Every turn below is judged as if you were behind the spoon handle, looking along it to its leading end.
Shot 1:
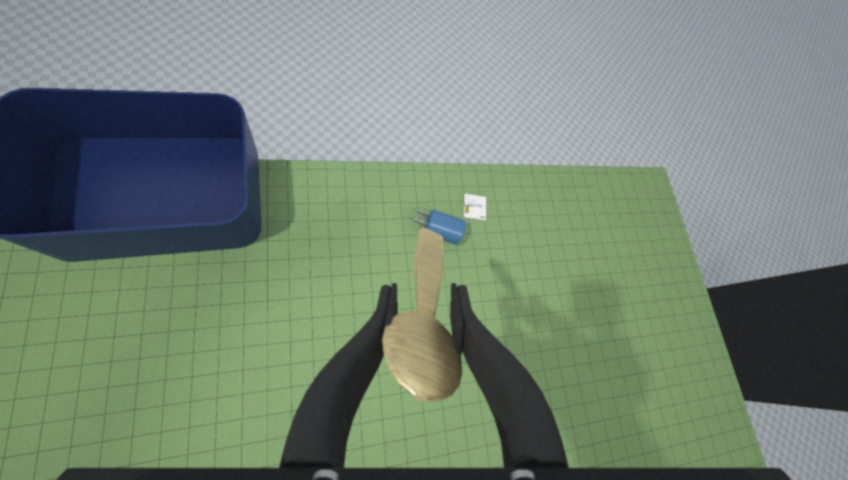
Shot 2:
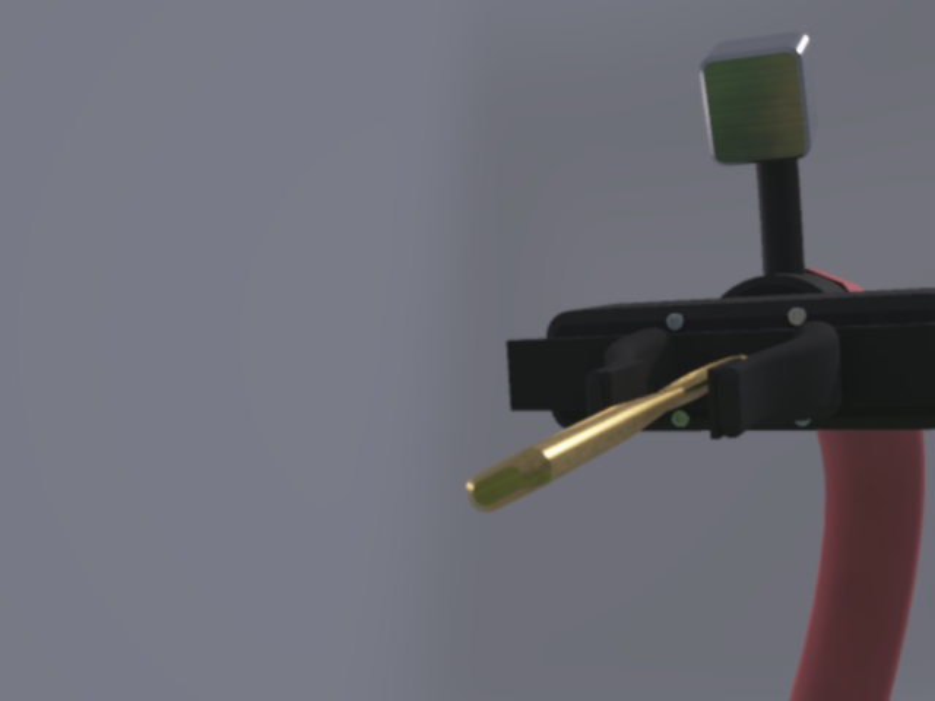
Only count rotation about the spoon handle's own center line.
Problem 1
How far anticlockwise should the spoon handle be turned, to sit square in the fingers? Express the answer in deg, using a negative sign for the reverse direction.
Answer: 25.4

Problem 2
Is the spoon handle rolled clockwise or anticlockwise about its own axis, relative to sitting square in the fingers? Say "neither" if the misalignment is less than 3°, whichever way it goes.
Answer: Clockwise

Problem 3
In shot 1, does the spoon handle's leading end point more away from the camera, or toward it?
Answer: Away
